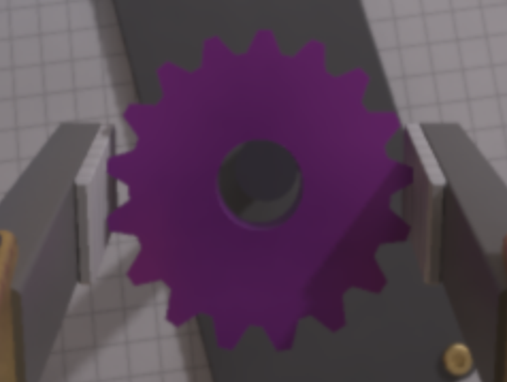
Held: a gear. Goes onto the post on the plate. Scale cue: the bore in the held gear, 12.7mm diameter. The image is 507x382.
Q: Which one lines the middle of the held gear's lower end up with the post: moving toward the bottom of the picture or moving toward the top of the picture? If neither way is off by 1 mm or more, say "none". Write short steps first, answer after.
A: Leading end at (259,179), post at (266,168)
Gap along the axis ≈ 32.7 mm
Pushed straight on, it lands at (259,168)
Its miss has a component of 0.0 px toward the bottom of the picture
Scale that way ≈ 5.3 px/mm
Offset = 0.0 / 5.3 = 0.0 mm
Final answer: none
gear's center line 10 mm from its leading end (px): (259,184)
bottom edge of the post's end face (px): (266,201)
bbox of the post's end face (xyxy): [235, 136, 297, 201]
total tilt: 1°
